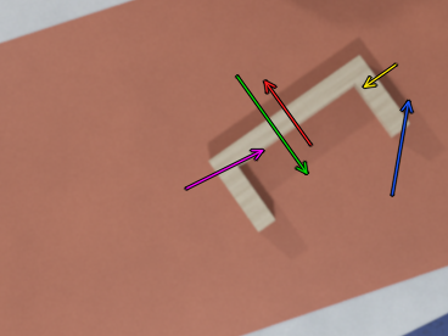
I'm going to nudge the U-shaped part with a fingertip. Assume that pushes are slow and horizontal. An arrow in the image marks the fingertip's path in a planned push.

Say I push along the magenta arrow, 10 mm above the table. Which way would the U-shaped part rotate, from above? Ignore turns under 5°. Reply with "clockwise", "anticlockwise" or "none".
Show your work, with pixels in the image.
The push goes from [186, 188] to [262, 150].
In the image, it goes mostly right.
The center of mass is at [300, 131].
The push's line passes through the center of mass.
Pushing right, through the center of mass, slides it with almost no turn.
Answer: none
